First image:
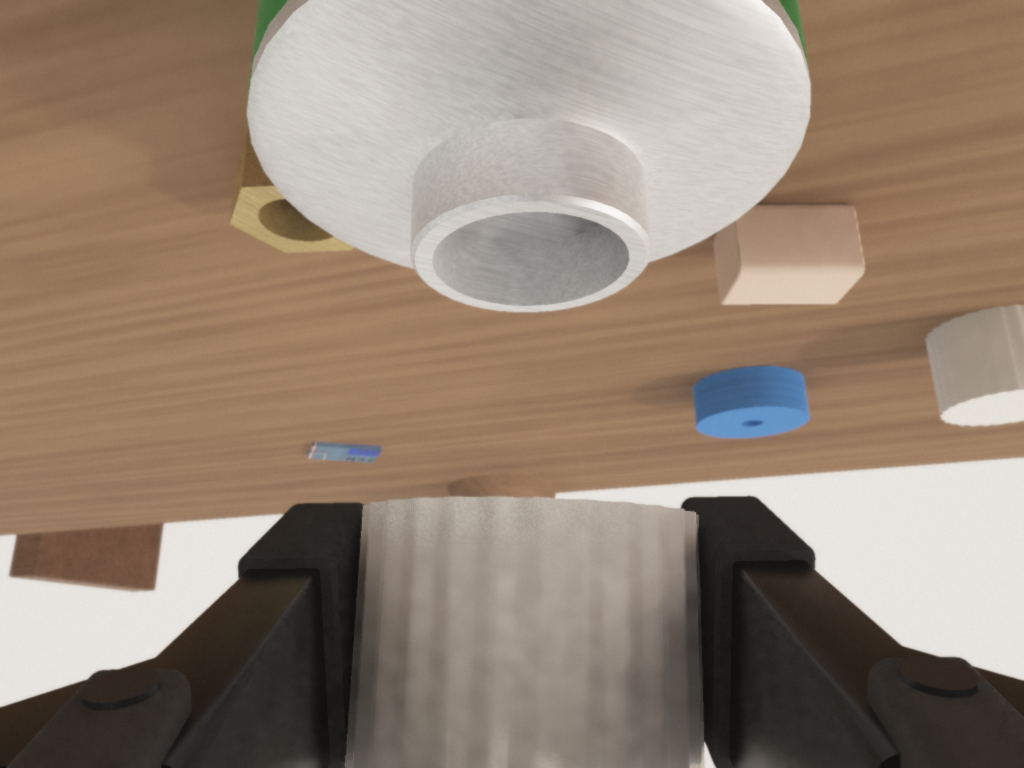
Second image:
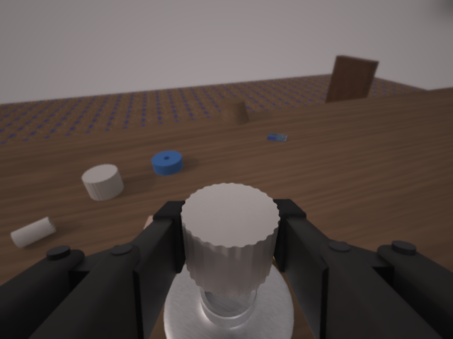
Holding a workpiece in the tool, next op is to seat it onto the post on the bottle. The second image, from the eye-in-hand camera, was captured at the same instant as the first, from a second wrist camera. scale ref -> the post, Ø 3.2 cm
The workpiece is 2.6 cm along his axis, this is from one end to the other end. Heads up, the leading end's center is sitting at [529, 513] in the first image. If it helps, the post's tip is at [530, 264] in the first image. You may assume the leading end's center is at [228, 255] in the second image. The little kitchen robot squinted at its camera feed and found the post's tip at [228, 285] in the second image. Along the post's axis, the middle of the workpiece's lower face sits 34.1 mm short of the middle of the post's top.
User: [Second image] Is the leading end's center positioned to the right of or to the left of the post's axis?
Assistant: Right

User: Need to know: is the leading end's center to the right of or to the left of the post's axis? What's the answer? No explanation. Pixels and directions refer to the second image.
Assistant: Right
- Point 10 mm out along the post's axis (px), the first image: [532, 333]

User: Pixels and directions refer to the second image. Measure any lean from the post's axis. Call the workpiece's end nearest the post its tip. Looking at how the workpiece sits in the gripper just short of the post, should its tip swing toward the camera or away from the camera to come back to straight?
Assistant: Its tip should swing 6° away from the camera.

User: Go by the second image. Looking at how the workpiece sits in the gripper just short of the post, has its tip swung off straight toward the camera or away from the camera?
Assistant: Its tip has swung 6° toward the camera.
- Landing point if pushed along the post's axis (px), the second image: [229, 293]
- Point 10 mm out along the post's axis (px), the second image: [227, 276]
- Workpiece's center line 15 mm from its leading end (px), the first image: [526, 650]

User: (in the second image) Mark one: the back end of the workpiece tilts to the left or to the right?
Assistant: right

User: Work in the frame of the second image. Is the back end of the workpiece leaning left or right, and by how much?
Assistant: Right, 2°
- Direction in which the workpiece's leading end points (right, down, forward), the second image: [-0.02, 0.88, 0.48]
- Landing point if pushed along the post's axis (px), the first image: [524, 249]
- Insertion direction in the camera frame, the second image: [0.02, 0.82, 0.57]

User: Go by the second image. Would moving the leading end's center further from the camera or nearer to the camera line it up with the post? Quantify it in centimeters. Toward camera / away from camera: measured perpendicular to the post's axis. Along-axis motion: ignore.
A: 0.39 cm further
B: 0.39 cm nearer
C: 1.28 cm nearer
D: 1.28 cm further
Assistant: A

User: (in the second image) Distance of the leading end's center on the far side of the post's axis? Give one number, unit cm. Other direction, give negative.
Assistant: -0.39

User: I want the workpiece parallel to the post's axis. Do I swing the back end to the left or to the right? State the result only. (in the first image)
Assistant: Right

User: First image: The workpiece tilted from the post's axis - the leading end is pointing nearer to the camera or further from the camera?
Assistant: Nearer

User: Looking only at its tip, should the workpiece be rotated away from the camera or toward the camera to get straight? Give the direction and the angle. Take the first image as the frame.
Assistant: Away from the camera, 6°
